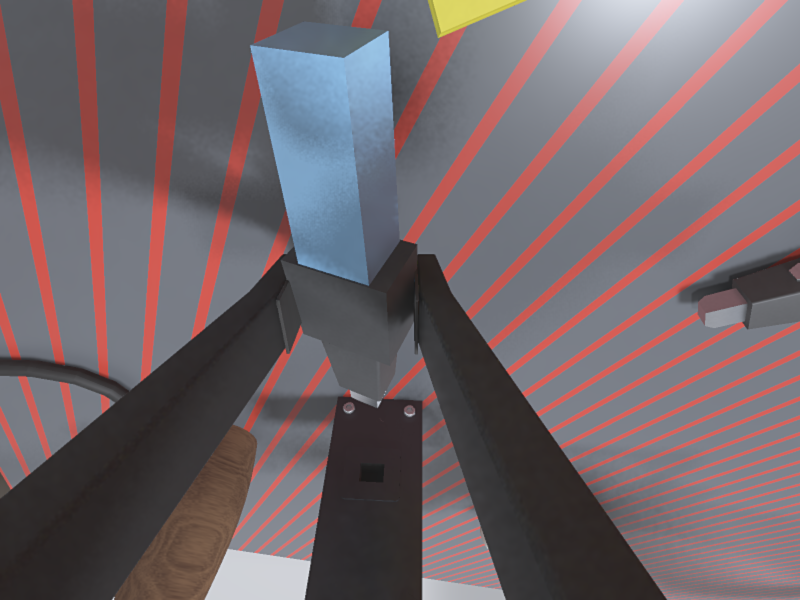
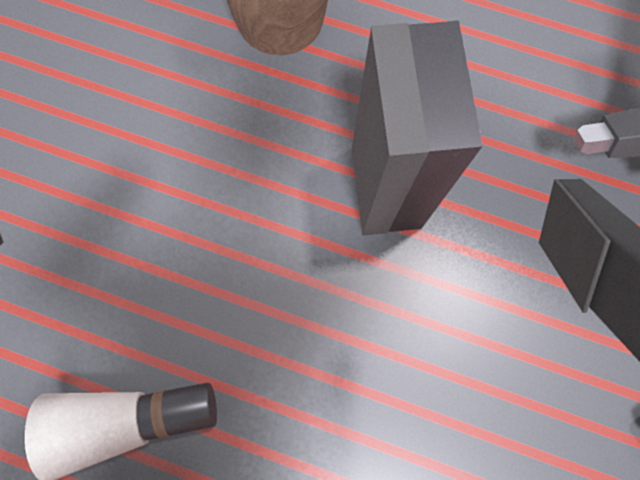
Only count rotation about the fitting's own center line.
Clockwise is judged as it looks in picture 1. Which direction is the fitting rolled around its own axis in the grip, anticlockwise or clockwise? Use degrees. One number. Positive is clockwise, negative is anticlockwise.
23
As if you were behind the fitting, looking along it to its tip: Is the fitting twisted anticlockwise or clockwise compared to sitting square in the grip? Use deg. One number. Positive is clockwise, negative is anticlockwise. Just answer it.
23
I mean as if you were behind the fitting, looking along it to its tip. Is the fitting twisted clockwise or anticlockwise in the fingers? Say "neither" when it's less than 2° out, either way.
clockwise
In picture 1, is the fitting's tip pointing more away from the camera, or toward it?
away
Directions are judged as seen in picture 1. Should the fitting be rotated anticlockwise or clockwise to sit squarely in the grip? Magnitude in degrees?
anticlockwise, 23°
